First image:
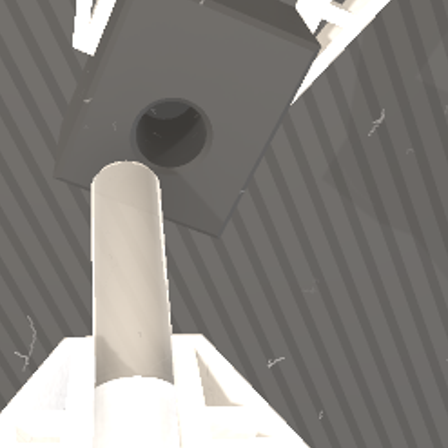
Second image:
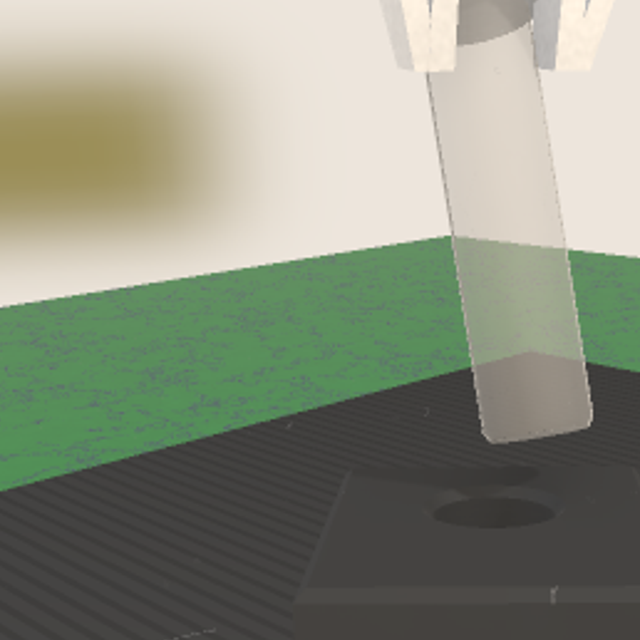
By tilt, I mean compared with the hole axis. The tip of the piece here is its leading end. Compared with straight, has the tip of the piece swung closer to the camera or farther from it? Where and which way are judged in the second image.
closer
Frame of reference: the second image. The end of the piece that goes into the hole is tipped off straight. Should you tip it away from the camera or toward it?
away
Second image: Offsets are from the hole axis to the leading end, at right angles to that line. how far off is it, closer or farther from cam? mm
farther, 8.3 mm
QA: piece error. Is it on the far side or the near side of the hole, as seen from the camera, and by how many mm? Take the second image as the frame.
Far side, 8.3 mm
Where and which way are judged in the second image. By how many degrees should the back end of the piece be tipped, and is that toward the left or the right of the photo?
9°, toward the right.
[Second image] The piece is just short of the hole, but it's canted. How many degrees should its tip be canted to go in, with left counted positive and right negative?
+9°
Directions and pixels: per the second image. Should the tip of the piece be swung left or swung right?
It should be swung left.
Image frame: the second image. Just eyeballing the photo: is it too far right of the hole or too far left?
It's too far right.
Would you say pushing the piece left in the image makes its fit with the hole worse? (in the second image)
No
